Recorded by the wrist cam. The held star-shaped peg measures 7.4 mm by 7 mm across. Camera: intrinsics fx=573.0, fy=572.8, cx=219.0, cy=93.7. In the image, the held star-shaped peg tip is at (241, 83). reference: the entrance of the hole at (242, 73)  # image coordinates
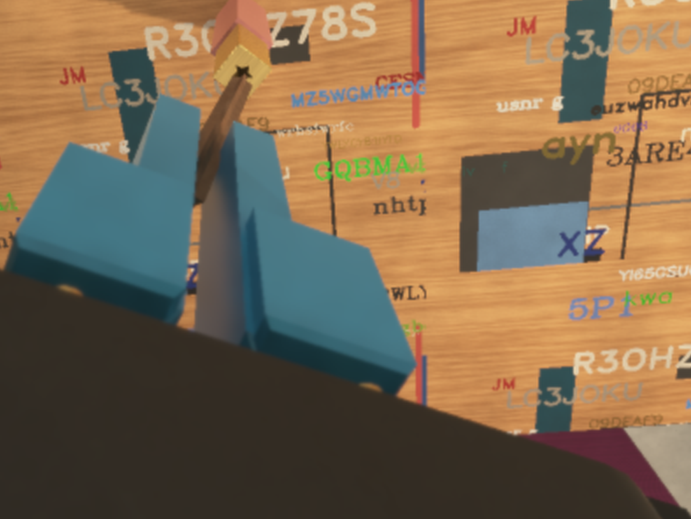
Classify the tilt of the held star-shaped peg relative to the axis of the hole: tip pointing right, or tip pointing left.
right
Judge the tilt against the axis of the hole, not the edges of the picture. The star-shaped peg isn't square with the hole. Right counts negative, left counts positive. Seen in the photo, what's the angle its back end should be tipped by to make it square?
-7.7°
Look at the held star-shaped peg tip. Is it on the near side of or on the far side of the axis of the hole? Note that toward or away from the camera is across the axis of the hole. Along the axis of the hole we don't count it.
near side
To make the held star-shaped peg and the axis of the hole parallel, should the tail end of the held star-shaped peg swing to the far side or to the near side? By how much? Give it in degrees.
far side, 2.9°
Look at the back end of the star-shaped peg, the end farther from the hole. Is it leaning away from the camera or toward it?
Toward it
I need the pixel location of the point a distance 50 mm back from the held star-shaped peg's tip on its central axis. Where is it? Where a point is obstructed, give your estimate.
(214, 137)
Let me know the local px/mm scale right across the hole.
2.7
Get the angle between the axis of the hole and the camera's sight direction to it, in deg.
17.1°
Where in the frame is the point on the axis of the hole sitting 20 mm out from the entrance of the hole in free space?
(242, 91)
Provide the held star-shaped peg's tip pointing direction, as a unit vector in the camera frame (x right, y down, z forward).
[0.16, -0.28, 0.95]
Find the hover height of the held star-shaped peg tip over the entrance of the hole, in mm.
22 mm
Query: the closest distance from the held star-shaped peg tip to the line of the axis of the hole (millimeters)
4 mm
